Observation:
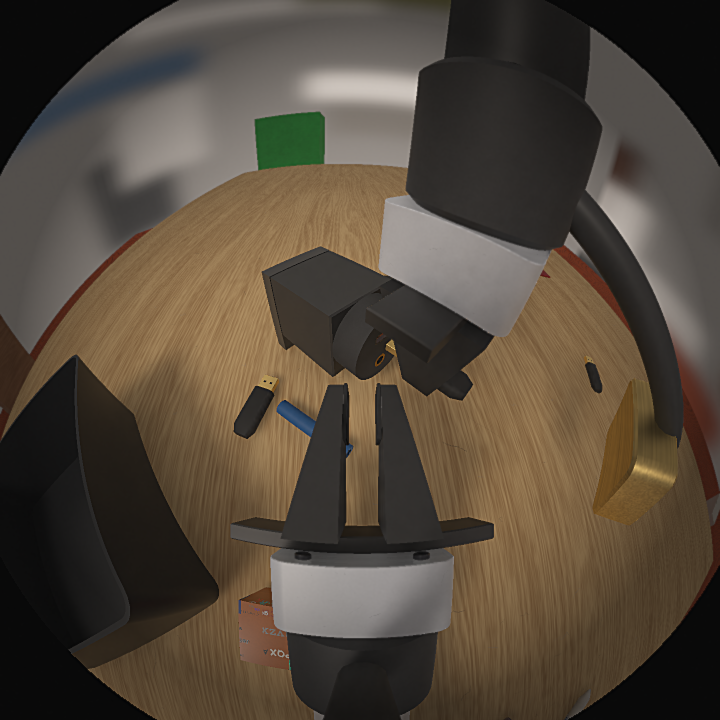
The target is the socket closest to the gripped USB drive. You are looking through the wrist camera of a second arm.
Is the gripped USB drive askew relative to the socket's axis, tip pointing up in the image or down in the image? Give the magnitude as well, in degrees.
0 degrees

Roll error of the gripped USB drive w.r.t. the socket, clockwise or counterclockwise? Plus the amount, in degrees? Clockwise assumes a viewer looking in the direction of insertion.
0 degrees
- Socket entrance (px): (383, 335)
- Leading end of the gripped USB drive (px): (392, 341)
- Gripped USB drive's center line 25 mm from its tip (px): (429, 365)
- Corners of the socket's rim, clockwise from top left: (376, 337), (391, 326), (389, 333), (376, 344)
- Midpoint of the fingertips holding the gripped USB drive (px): (430, 371)
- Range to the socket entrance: 14.5 cm
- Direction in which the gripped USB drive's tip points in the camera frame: [-0.74, -0.55, 0.40]
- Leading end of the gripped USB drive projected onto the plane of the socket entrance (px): (383, 335)
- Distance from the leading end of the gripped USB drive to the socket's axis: 0.1 mm
